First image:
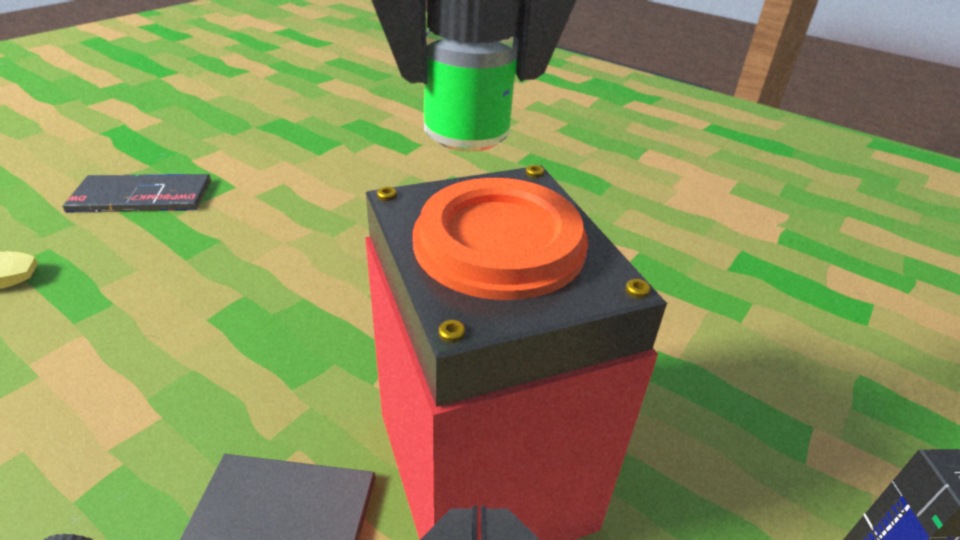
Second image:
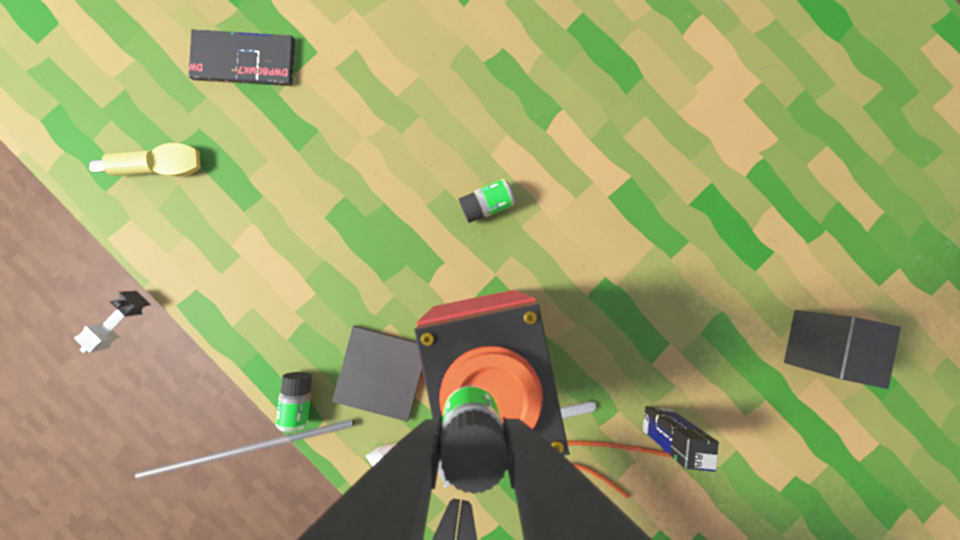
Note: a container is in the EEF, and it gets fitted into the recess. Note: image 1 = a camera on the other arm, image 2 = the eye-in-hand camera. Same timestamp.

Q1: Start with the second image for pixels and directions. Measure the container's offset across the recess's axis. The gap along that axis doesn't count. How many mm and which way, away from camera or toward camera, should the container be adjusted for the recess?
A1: 5.6 mm away from the camera.

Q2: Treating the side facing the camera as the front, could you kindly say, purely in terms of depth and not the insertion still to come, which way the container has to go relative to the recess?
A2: Toward the back

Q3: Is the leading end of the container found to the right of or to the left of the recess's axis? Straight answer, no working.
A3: left

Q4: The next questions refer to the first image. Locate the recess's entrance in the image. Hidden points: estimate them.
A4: [501, 218]

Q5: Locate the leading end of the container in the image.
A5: [466, 135]

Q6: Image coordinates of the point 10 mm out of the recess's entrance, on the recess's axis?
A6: [504, 185]

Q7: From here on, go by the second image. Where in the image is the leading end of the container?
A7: [471, 410]

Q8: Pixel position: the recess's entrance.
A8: [492, 402]

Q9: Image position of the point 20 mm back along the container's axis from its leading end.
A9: [472, 432]

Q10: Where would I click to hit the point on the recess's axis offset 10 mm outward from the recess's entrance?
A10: [493, 410]

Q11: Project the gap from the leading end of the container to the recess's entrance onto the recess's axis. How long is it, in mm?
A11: 21.9 mm

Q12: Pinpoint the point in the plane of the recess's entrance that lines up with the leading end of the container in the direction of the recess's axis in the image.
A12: [471, 392]

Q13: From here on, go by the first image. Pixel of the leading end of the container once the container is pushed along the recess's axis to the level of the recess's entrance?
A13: [464, 210]
